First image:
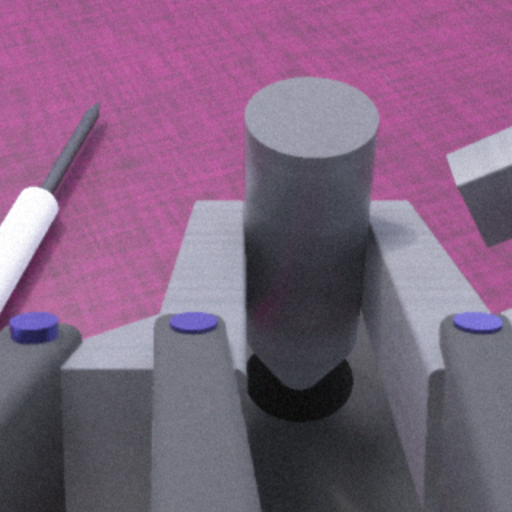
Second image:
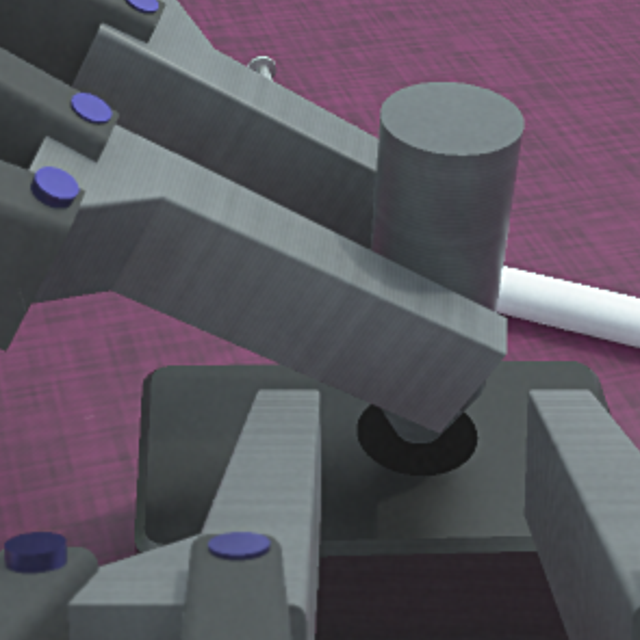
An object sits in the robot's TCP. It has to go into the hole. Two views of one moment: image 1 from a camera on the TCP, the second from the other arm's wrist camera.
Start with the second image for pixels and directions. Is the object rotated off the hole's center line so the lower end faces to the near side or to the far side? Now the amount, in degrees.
0°
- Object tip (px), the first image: (298, 372)
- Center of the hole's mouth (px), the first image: (298, 377)
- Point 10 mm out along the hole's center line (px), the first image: (300, 333)
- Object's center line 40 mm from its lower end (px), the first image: (308, 174)
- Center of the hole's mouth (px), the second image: (417, 432)
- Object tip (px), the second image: (418, 427)
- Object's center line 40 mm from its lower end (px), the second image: (444, 186)
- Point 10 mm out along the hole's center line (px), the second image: (423, 379)
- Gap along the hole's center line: 1.0 mm
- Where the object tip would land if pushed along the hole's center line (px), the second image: (417, 432)
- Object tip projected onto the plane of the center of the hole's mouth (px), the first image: (298, 377)
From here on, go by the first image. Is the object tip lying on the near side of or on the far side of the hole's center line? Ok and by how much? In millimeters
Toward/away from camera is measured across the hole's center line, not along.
0.0 mm
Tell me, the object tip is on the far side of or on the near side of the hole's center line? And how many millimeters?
0.0 mm
